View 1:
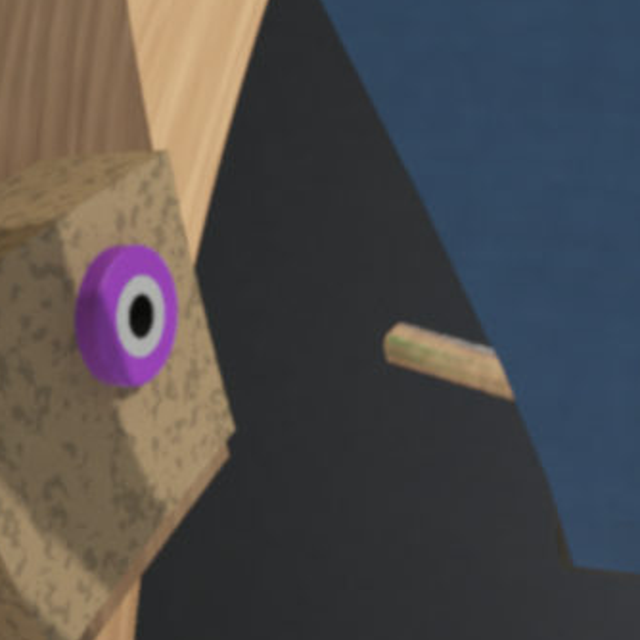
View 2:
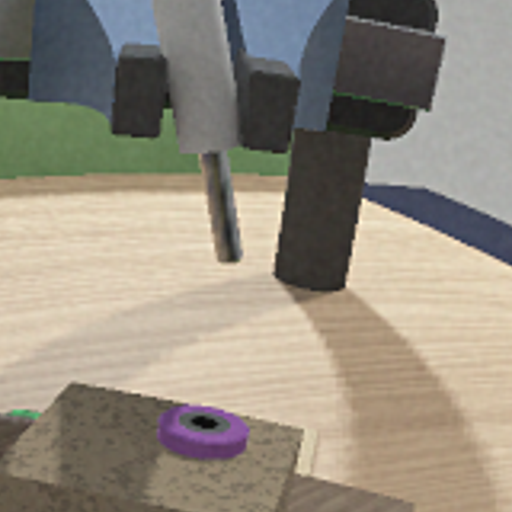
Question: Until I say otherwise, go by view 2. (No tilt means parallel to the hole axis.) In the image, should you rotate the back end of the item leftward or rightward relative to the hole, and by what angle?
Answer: Rightward, 16°
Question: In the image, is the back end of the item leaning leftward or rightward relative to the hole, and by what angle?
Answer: Leftward, 16°
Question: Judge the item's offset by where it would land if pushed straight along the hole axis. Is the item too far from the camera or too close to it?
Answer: Too close to the camera, by 2.1 mm.
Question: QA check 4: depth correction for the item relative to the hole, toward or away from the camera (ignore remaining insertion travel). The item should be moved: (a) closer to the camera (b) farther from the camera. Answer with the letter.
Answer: b
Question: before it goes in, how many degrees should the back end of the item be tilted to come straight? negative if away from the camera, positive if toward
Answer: -2°
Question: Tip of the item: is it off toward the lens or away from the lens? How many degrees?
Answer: Away from the lens, 2°
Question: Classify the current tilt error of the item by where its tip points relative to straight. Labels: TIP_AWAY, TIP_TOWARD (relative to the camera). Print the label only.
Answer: TIP_AWAY
